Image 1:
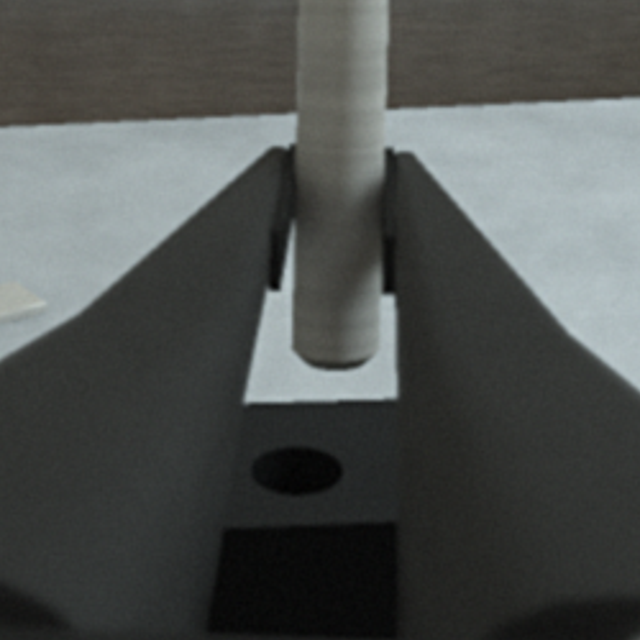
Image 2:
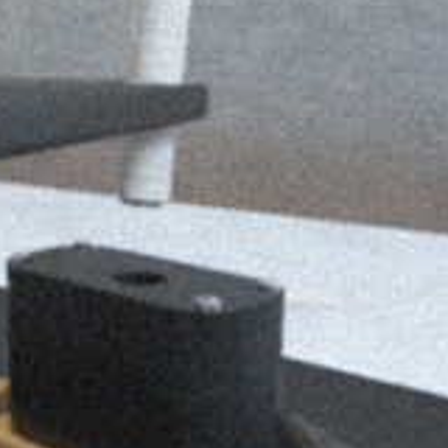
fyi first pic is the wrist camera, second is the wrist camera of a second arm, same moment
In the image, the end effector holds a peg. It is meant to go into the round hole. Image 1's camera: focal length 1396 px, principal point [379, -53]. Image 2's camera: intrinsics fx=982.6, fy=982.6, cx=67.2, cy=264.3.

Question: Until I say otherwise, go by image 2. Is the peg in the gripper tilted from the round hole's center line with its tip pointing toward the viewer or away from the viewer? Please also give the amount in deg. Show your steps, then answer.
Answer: If it were straight, the peg would be seen about 80° from end-on
It's seen about 85° from end-on
Its top leans 85 - 80 = 5° away from the viewer, so its tip points toward the viewer
So: 5° toward
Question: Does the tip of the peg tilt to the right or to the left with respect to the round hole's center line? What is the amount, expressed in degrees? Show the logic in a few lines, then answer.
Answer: Tip at [140, 205]
30 mm back along its center line: [156, 59]
If it were straight, that would be at [142, 59]
The difference has a component of 13.8 px to the right
At about 4.94 px/mm, that's 13.8 / 4.94 = 2.8 mm
Its top leans asin(2.8 / 30) = 5° that way, so its tip points to the left
So: 5° left
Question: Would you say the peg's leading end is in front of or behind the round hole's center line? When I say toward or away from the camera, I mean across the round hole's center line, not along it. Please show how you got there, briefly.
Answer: Image 2: tip at [140, 205], round hole at [139, 278]
Image 1: tip at [335, 361], round hole at [297, 470]
Let g be the gap along the axis, d the offset away from image 2's camera, and s the offset to the right in image 2
s ≈ 0.2 mm
In image 2 it looks 15.2 mm out along the axis: 0.97 g + 0.25 d = 15.2
In image 1 it looks 4.4 mm across the axis (right is positive): -0.74 d + 0.68 s = 4.4
Solving: g = 17.2 mm, d = -5.8 mm
So: In front
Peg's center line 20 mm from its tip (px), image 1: [338, 203]
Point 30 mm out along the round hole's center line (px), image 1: [303, 252]
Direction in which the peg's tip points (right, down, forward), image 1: [-0.02, 1.00, 0.03]
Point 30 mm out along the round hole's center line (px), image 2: [140, 140]
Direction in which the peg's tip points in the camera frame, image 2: [-0.09, 0.98, 0.15]
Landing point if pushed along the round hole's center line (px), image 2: [139, 285]
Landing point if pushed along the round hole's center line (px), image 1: [330, 486]
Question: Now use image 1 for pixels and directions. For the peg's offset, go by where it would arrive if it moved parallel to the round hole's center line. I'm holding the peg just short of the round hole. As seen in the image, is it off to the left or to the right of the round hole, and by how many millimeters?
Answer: To the right, 4.4 mm
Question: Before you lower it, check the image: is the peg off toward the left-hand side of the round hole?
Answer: No
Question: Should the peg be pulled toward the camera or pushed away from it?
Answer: pushed
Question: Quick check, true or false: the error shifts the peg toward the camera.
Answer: True
